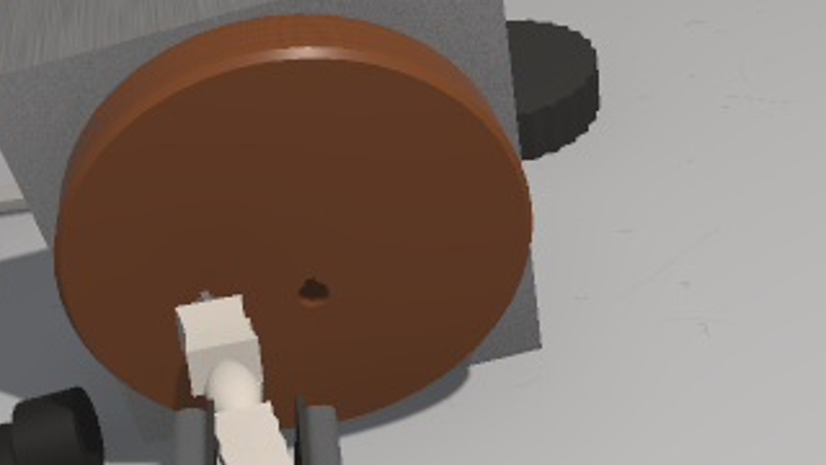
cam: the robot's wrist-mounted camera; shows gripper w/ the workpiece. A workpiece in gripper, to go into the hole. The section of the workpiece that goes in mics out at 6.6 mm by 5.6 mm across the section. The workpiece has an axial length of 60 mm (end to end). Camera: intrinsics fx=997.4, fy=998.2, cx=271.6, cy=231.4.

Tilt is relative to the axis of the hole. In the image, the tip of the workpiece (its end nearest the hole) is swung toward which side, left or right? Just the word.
left
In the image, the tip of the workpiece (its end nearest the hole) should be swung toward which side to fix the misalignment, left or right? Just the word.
right
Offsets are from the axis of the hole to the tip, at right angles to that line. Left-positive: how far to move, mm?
-21 mm
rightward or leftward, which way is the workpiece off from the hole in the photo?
leftward
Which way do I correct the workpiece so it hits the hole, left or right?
right
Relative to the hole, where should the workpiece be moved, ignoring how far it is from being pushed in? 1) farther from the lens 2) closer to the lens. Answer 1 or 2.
1
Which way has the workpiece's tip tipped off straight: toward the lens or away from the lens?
Away from the lens, by 11.3°.
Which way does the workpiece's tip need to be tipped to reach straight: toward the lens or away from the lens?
Toward the lens, by 11.3°.
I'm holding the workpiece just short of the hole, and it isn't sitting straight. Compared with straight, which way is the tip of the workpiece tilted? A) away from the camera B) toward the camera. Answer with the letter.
A
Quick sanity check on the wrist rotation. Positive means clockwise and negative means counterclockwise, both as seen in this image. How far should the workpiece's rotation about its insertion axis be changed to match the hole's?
-10.0°
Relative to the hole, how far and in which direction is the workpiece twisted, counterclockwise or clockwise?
It's twisted 10.0° clockwise.
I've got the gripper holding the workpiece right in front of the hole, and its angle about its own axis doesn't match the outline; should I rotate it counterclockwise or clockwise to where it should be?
Rotate it 10.0° counterclockwise.
